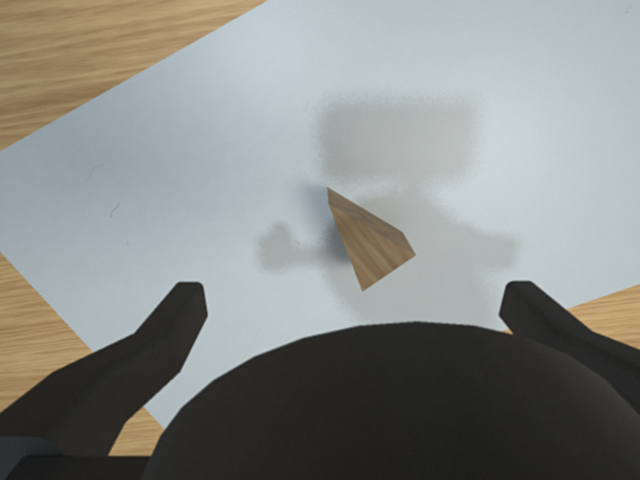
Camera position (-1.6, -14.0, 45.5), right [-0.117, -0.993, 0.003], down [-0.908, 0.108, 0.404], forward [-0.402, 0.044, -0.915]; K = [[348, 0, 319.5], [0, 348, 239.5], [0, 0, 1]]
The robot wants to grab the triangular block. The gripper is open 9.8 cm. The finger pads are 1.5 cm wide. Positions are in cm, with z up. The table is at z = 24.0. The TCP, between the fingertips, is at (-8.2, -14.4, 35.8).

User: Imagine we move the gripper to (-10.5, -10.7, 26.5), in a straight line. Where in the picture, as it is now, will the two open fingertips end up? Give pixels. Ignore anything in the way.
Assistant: (201, 252) and (363, 252)

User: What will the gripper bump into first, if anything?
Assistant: The triangular block
